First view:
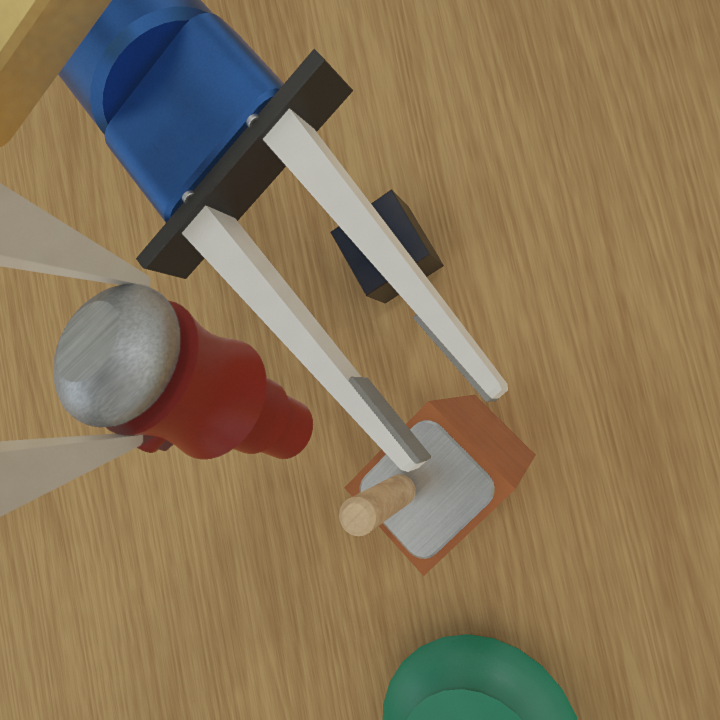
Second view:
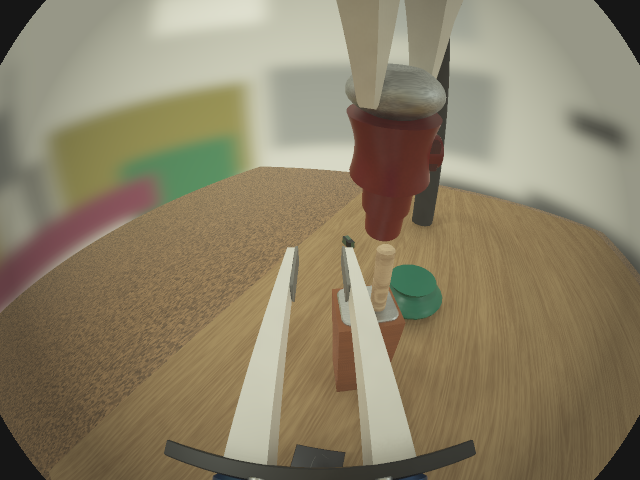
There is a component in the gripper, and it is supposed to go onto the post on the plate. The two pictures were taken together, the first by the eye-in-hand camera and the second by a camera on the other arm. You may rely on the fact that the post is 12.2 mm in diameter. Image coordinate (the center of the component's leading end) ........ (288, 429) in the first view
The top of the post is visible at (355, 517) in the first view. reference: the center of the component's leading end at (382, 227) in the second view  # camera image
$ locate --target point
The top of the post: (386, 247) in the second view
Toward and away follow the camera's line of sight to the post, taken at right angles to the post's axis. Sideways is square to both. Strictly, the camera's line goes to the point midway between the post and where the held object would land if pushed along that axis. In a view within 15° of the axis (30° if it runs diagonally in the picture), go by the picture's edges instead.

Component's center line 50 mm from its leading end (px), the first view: (153, 370)
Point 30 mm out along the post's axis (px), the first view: (317, 540)
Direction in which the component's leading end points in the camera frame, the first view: [0.47, 0.34, 0.81]
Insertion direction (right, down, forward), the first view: [0.32, 0.03, 0.95]
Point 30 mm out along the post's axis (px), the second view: (391, 202)
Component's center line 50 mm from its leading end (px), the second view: (394, 119)
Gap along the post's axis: 28.6 mm
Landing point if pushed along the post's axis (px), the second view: (377, 277)
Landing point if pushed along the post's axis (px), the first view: (327, 423)
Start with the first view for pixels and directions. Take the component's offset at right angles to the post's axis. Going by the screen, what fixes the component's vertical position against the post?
Bring it lower
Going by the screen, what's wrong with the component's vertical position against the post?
It's high
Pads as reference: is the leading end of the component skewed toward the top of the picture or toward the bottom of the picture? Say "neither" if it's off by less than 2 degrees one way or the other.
Down
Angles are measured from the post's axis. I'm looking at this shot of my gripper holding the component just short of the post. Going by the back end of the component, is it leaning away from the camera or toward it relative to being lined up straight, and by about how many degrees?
Away from the camera, 3°
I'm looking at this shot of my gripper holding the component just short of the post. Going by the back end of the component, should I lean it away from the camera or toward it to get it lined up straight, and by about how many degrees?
Toward the camera, 3°
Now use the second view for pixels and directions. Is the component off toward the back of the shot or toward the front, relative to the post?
Toward the front
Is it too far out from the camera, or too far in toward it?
Too far in toward the camera, 30.4 mm.
